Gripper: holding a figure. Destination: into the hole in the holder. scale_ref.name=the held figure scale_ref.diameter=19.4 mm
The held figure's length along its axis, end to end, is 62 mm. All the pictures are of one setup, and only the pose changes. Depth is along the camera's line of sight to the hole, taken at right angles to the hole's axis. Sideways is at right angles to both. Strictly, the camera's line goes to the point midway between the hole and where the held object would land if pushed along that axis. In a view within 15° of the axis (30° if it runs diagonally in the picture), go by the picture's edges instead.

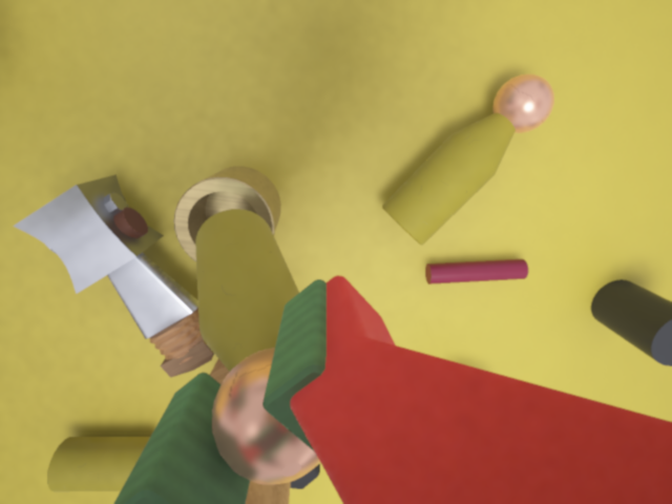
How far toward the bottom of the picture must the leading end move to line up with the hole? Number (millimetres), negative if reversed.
-2

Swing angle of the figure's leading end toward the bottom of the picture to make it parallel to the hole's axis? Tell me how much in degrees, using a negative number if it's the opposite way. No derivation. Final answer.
10

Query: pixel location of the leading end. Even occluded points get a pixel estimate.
(235, 243)

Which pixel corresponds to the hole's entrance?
(224, 227)

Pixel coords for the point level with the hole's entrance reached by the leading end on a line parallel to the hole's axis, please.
(242, 232)

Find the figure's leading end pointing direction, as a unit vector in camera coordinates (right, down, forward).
[-0.33, -0.46, 0.82]

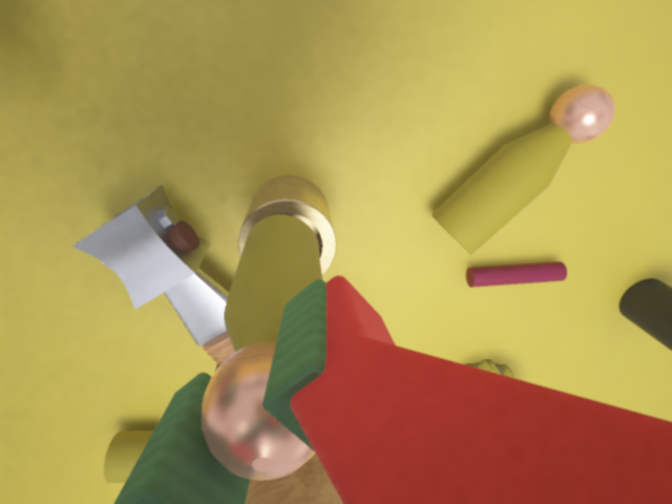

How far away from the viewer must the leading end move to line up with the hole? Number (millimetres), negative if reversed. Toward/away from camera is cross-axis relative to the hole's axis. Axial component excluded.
2

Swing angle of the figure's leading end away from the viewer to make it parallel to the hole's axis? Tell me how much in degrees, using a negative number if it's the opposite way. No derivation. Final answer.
0

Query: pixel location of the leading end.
(282, 248)

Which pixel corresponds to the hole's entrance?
(287, 247)

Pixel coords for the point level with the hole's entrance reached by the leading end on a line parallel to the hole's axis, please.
(283, 241)

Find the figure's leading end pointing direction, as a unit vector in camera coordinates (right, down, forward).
[-0.09, -0.42, 0.91]

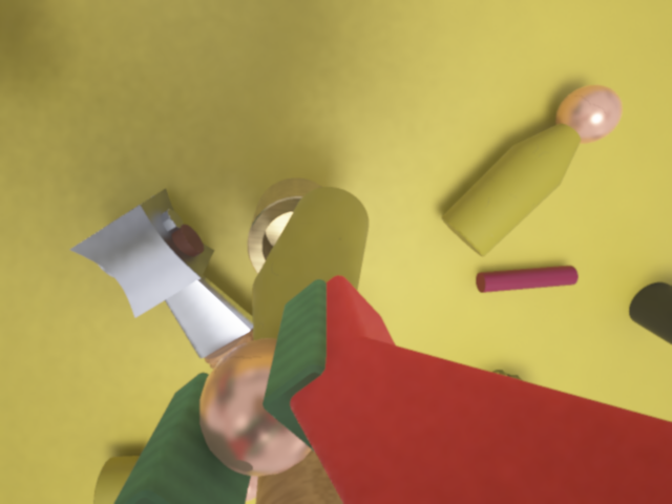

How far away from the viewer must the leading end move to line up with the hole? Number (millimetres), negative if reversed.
6

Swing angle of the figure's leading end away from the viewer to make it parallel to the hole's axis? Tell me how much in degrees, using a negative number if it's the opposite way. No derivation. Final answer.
9

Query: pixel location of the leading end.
(331, 221)

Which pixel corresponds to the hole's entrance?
(299, 247)

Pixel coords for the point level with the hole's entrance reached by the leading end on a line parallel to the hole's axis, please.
(330, 217)

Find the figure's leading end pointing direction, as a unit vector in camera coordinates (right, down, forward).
[0.16, -0.54, 0.83]

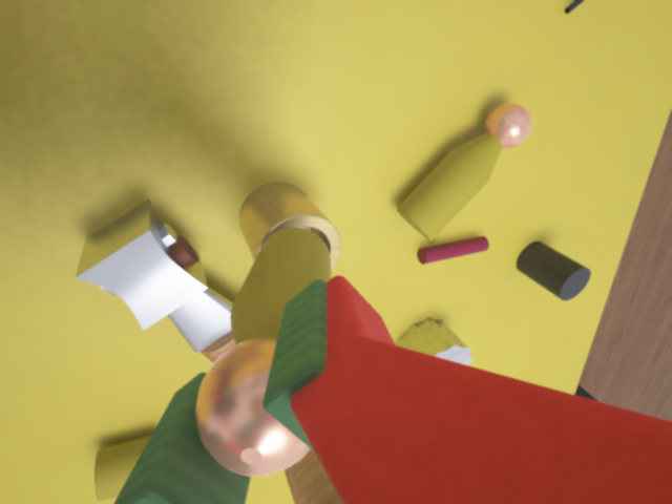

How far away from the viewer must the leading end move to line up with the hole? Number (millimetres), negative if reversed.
8

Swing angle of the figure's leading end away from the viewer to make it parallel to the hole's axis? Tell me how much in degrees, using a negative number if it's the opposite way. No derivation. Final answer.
-20

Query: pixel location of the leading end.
(295, 261)

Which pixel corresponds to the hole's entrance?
(301, 255)

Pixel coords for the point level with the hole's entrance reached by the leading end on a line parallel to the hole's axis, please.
(282, 240)

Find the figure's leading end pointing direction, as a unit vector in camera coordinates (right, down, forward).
[-0.02, -0.34, 0.94]
